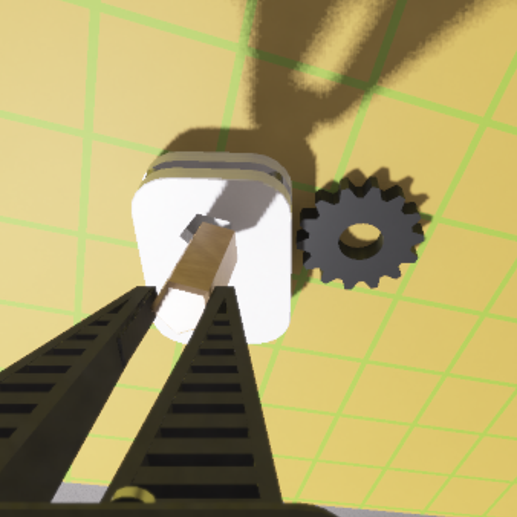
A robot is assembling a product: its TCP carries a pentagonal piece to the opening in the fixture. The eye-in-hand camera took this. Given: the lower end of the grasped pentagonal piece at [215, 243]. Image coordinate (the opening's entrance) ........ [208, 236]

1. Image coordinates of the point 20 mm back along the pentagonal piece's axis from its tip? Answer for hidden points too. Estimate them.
[197, 278]
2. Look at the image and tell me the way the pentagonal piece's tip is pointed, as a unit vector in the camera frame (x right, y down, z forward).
[-0.01, -0.43, 0.90]
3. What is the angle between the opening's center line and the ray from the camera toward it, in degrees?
37
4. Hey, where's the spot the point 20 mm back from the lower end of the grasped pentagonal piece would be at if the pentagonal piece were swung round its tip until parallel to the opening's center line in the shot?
[204, 288]
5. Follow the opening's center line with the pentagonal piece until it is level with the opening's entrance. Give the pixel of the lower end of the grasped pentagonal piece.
[218, 228]
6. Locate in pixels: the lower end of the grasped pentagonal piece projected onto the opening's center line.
[204, 251]
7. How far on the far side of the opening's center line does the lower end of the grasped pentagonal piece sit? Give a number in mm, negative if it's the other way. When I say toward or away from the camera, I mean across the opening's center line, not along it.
-3.6
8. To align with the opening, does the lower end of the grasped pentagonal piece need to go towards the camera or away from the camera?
Away
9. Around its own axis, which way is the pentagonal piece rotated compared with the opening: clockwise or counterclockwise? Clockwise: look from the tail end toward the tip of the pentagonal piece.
Counterclockwise
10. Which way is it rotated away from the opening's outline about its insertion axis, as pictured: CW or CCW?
CCW
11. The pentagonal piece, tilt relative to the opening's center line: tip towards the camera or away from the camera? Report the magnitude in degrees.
8 degrees away
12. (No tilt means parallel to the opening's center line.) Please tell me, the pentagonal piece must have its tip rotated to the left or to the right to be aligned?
To the left.
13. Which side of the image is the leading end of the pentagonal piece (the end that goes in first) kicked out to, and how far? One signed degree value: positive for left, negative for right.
-7°
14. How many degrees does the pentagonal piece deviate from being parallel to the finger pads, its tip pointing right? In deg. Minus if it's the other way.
0
